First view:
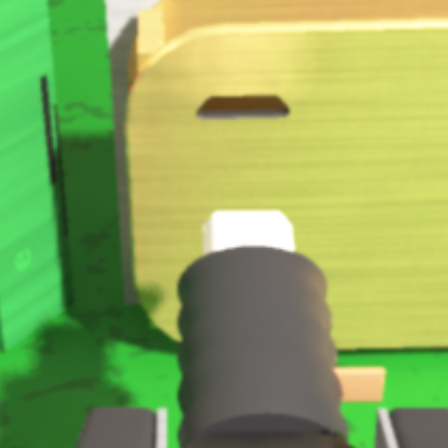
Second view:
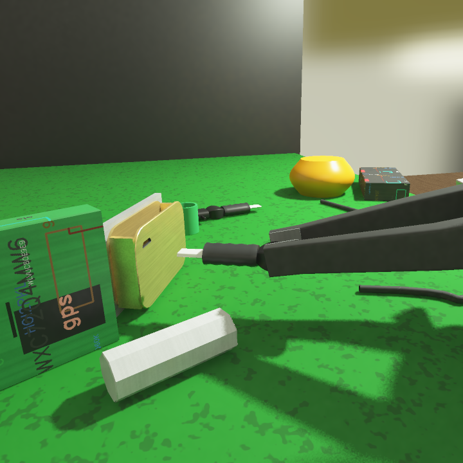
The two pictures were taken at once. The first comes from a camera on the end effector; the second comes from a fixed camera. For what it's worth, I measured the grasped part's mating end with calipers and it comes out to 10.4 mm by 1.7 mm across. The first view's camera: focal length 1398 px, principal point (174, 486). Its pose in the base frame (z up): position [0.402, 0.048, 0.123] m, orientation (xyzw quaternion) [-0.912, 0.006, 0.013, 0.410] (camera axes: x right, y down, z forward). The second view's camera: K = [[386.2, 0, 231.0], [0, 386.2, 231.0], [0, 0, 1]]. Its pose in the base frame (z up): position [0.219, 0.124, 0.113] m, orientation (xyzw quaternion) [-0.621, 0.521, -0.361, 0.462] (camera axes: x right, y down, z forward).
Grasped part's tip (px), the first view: (246, 218)
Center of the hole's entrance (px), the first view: (243, 107)
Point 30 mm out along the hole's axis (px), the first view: (252, 232)
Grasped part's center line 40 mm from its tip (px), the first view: (262, 431)
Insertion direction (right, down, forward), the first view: [0.00, -0.66, 0.75]
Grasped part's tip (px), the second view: (179, 252)
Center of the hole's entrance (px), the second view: (146, 242)
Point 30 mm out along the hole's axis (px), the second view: (198, 244)
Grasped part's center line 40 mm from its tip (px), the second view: (251, 255)
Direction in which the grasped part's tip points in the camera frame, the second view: [-0.98, -0.03, 0.20]
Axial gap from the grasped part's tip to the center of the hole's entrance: 18.9 mm
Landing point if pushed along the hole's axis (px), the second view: (147, 250)
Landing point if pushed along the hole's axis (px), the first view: (241, 141)

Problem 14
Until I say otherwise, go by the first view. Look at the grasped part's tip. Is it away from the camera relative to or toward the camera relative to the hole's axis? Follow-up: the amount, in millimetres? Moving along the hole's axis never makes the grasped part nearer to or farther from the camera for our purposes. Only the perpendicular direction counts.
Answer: Away, 4.8 mm

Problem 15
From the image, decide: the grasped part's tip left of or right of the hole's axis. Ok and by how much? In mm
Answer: Left, 0.6 mm

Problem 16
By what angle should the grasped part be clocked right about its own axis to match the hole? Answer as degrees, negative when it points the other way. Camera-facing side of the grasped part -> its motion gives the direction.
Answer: -2
